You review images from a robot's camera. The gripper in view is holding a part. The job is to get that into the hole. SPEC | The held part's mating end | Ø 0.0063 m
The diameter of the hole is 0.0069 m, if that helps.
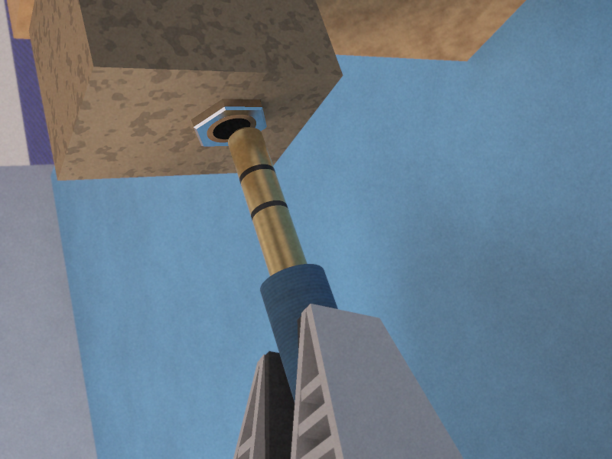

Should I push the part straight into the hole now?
Not yet. Swing the part's tail end 7° farther from the camera, pivoting on its tip. Move the part 2 mm left and 1 mm closer to the camera. Then push it straight in.
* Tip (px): (243, 135)
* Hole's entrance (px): (231, 128)
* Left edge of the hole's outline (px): (213, 134)
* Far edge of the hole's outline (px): (234, 137)
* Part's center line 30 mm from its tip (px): (292, 281)
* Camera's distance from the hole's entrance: 13.2 cm
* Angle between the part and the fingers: 17°
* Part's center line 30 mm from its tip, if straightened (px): (290, 290)
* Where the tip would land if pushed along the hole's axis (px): (241, 127)
